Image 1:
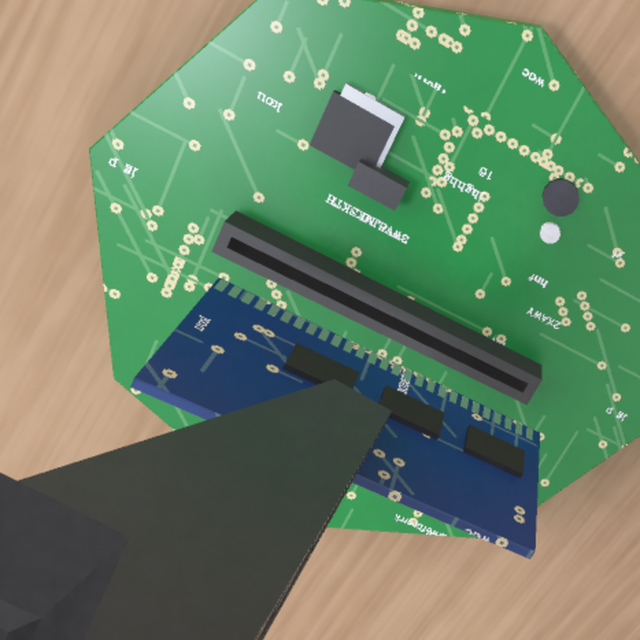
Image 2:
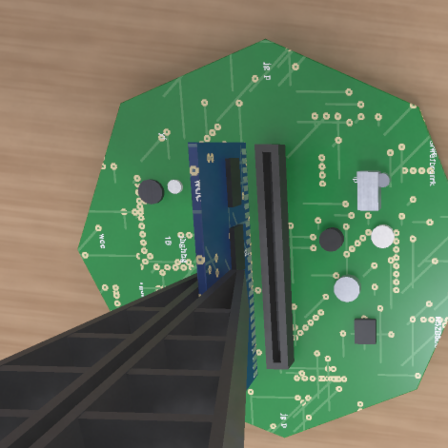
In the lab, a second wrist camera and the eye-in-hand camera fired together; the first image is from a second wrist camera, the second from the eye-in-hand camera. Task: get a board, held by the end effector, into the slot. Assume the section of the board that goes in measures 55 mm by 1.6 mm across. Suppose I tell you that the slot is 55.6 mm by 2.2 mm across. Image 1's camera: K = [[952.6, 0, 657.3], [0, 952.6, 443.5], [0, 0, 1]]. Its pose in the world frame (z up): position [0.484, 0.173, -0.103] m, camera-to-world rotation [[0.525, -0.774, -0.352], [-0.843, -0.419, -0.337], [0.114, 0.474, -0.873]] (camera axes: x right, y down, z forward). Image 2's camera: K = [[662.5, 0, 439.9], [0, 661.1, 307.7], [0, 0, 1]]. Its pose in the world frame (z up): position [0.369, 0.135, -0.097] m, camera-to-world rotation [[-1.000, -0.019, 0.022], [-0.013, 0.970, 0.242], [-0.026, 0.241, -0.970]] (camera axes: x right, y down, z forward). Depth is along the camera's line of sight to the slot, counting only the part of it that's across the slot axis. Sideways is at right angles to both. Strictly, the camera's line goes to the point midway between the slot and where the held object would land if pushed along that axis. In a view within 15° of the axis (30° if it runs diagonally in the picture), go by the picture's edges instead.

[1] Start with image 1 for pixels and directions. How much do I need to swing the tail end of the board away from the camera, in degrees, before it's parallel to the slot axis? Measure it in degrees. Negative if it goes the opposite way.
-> -3
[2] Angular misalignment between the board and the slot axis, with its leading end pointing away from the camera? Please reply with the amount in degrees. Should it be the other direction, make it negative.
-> -3
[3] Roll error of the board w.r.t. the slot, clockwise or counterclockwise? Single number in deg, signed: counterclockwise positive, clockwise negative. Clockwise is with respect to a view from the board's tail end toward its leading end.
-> 0
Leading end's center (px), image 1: (387, 362)
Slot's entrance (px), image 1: (385, 319)
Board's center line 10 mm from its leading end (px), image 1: (377, 391)
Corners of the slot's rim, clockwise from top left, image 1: (232, 237), (527, 383), (521, 392), (228, 248)
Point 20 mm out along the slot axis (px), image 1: (368, 364)
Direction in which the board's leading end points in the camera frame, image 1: [-0.08, -0.51, 0.85]
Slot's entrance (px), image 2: (272, 261)
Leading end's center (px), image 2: (248, 263)
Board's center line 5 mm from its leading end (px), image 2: (243, 267)
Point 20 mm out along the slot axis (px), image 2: (248, 276)
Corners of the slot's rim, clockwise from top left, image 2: (262, 152), (271, 152), (280, 362), (272, 361)
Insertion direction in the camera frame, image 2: [0.03, -0.24, 0.97]
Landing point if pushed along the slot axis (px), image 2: (269, 251)
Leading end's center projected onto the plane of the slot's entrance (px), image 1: (400, 323)
